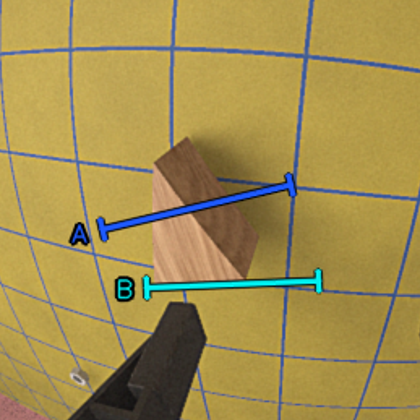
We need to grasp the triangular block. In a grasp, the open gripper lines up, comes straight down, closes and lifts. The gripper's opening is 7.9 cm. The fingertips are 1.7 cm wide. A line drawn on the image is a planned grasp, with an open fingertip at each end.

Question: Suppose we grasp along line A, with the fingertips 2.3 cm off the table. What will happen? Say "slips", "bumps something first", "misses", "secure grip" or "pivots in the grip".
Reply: secure grip
